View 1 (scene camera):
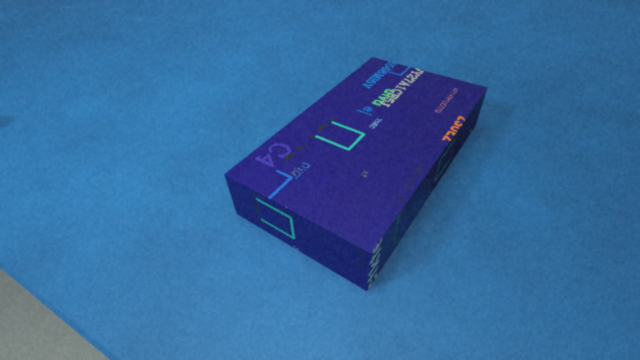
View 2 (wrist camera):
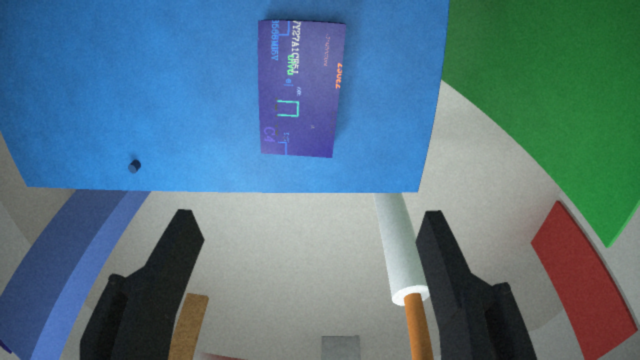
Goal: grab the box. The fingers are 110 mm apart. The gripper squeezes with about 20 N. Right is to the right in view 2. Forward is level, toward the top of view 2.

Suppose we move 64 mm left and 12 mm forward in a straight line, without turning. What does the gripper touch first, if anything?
Nothing
